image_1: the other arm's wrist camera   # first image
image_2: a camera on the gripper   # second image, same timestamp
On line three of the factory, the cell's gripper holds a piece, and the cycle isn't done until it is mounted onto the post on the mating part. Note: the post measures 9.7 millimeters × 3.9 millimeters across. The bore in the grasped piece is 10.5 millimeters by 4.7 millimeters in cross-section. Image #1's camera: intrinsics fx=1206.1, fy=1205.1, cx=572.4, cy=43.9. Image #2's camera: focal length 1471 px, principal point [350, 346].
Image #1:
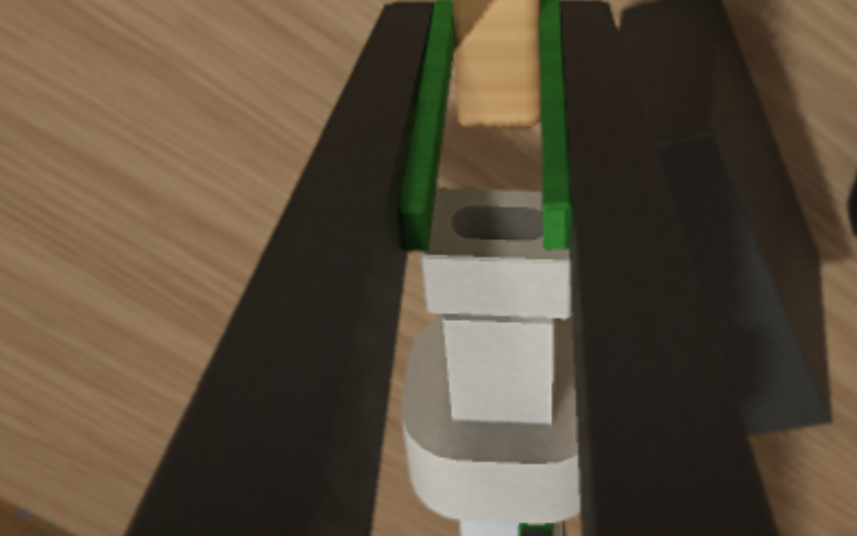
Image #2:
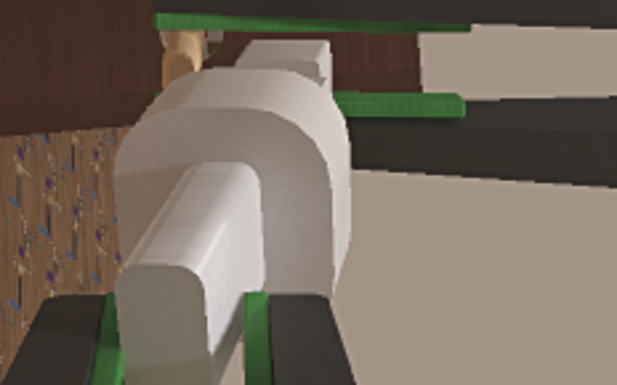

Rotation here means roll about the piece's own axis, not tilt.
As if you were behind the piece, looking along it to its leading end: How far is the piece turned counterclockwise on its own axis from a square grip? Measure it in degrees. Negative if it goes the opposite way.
3.1
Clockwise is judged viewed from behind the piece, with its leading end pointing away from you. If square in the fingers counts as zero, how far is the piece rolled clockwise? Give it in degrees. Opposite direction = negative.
-3.1
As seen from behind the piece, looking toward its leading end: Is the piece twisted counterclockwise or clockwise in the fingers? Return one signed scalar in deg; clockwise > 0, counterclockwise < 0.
-3.1
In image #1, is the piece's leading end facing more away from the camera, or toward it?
Toward
